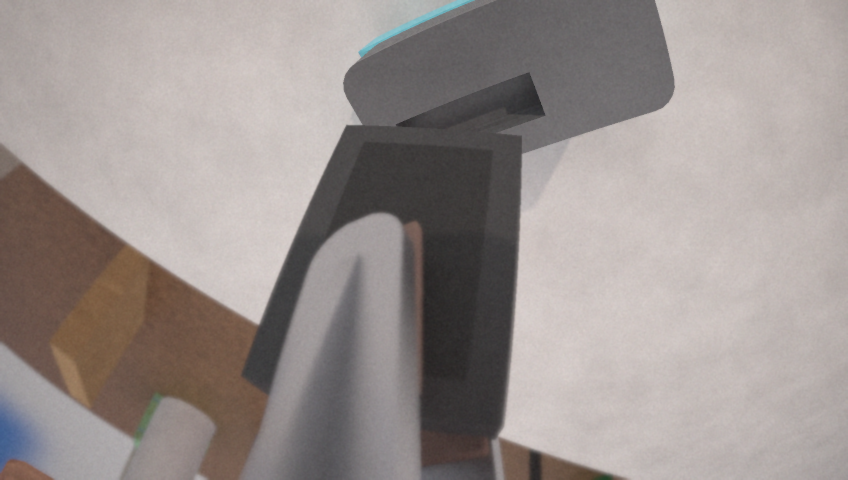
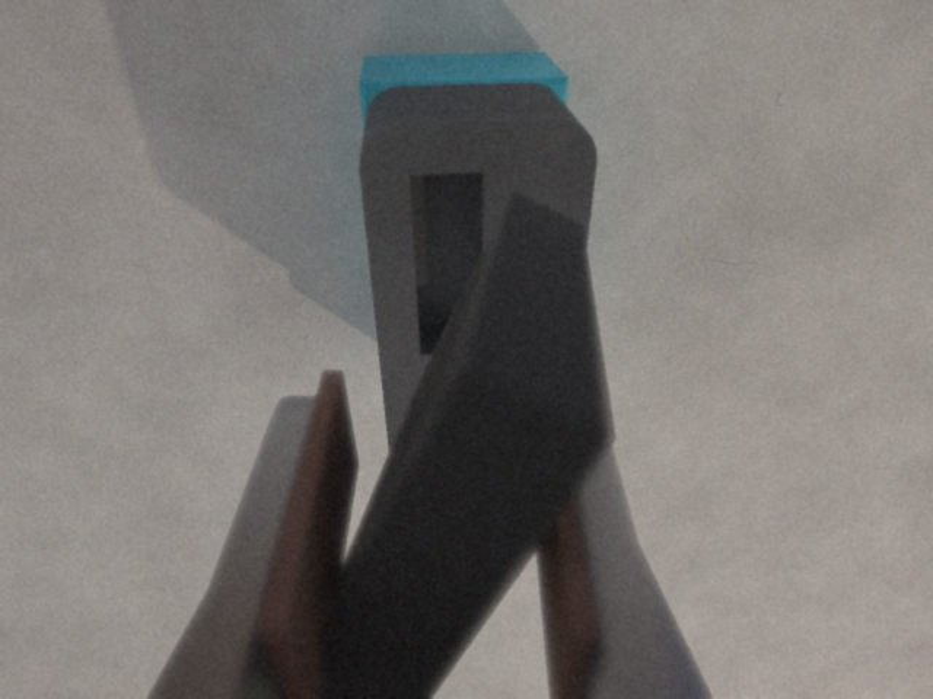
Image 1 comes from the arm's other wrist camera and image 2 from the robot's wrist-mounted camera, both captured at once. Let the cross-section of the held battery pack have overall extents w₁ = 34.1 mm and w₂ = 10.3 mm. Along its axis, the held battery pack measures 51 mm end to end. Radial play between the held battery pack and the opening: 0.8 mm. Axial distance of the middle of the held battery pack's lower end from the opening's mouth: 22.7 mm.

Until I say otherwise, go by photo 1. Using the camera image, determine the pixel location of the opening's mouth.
(469,118)
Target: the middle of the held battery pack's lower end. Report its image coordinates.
(432,148)
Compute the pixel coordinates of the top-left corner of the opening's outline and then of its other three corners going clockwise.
(395,124), (529,72), (545,115), (416,162)
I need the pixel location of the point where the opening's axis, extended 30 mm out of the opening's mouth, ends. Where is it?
(465,177)
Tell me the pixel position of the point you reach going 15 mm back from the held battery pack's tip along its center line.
(418,205)
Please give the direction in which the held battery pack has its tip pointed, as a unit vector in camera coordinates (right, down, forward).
[0.17, -0.80, 0.58]
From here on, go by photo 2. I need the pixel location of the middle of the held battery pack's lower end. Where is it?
(492,313)
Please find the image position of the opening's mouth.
(448,271)
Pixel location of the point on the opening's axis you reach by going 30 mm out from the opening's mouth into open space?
(463,374)
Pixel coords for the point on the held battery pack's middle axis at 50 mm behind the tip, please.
(431,570)
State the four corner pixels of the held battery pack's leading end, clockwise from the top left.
(513,190), (582,224), (474,416), (415,388)
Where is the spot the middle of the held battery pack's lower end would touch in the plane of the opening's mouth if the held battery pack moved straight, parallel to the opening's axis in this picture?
(476,243)
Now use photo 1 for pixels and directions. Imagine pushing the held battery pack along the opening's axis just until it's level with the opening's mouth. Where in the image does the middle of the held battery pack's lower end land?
(442,109)
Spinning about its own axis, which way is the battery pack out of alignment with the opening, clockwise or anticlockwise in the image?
It's out clockwise.
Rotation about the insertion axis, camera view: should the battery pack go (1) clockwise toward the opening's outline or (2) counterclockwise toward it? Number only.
2
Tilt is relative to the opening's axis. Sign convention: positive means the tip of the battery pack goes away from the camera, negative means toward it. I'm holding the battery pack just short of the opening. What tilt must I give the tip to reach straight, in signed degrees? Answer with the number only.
16
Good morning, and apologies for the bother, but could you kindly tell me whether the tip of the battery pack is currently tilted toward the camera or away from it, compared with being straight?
Toward
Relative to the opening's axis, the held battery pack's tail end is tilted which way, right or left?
Left
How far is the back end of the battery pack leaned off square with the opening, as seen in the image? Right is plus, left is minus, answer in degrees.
-2°
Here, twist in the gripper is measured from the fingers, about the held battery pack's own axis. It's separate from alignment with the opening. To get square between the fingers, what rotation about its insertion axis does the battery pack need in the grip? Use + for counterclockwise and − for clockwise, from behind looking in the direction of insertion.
25°
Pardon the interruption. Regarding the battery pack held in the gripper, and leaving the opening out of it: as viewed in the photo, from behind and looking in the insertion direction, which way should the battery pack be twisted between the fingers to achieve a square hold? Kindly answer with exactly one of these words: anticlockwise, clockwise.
anticlockwise
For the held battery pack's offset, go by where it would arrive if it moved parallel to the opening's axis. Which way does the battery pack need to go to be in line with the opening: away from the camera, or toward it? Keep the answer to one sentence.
It needs to go away from the camera.
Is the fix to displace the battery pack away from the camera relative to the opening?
Yes
